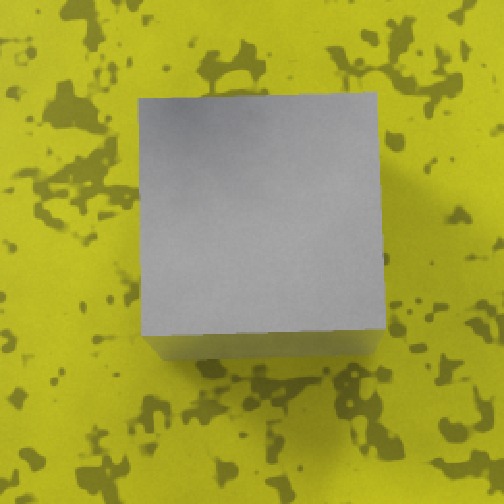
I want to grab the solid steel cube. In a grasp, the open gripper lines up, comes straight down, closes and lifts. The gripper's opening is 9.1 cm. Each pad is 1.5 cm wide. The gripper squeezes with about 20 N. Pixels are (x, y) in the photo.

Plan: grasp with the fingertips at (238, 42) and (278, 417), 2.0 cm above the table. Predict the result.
It's held firmly, and lifts cleanly.
